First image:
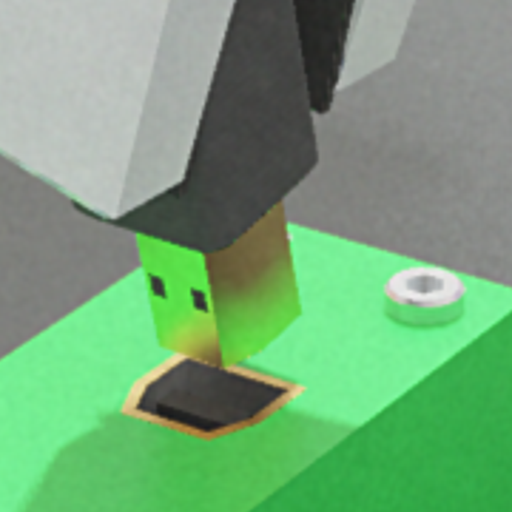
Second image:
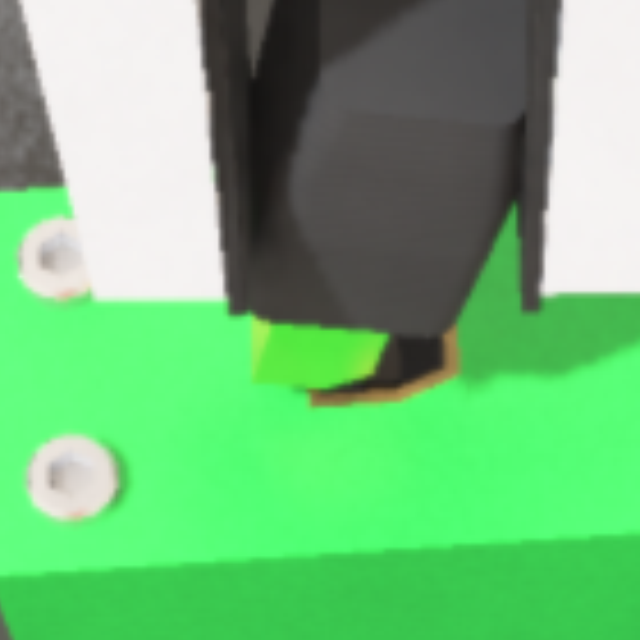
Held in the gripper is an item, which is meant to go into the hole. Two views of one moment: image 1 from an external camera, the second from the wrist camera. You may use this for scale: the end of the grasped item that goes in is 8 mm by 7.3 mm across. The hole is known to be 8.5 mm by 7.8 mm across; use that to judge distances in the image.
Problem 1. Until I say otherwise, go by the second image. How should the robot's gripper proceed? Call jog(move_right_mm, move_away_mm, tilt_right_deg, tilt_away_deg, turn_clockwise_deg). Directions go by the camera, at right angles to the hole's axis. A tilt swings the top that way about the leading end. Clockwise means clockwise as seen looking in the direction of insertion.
jog(4.2, 1.4, -12, 1, -3)
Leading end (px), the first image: (224, 330)
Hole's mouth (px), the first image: (204, 397)
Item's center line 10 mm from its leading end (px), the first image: (201, 211)
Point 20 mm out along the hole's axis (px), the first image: (199, 127)
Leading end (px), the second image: (311, 328)
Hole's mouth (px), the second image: (379, 327)
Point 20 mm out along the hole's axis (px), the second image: (377, 147)
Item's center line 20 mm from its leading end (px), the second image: (375, 151)
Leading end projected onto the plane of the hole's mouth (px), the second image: (312, 350)
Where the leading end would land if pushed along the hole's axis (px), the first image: (224, 367)

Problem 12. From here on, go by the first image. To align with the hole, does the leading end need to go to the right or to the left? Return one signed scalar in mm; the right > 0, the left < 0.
-1.4

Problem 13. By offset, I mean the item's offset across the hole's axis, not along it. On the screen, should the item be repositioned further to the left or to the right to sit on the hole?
It should be repositioned further to the left.
